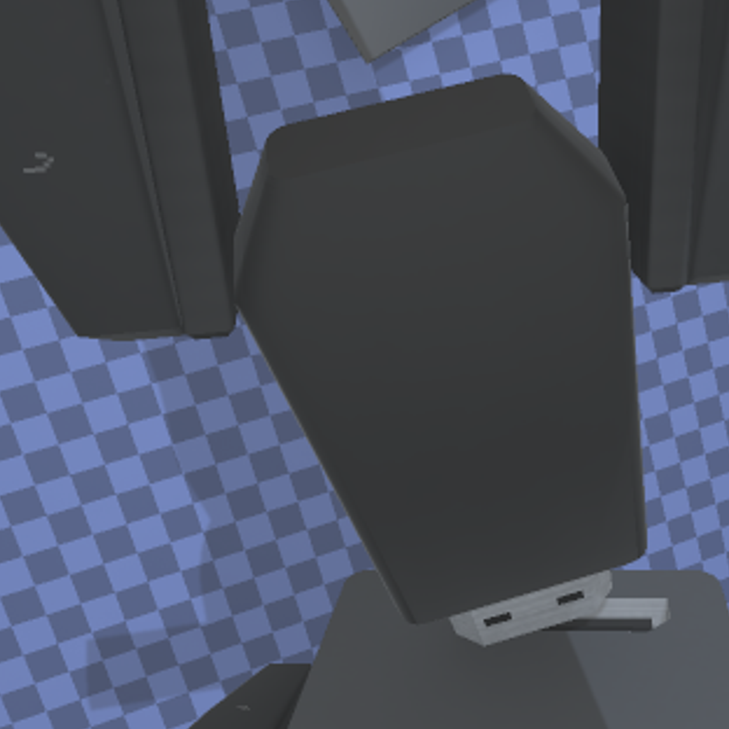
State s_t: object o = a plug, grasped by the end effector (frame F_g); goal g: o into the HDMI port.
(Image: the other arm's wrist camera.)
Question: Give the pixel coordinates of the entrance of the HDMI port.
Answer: (590,614)
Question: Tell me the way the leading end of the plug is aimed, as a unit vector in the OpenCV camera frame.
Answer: [0.10, 0.67, 0.74]
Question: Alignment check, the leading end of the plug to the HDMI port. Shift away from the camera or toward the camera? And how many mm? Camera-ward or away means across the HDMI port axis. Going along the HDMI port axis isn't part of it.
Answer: Away, 2.0 mm
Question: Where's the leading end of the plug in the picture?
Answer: (534,606)
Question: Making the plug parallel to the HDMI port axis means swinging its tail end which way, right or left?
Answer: Right
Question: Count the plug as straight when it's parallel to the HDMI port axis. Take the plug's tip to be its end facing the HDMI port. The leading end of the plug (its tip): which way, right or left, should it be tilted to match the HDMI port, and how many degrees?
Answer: Left, 6°
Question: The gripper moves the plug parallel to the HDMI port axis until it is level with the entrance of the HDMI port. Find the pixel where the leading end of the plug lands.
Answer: (534,627)
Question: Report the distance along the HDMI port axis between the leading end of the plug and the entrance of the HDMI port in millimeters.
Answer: 2.1 mm
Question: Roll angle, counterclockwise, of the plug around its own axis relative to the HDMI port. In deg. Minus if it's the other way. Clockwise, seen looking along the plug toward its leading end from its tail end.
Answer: +13
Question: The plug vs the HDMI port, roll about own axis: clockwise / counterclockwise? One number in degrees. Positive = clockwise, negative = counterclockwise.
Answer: -13
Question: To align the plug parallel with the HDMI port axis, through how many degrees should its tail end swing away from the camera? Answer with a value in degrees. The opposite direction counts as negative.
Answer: +31
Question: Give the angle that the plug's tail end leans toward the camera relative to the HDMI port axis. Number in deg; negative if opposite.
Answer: +31
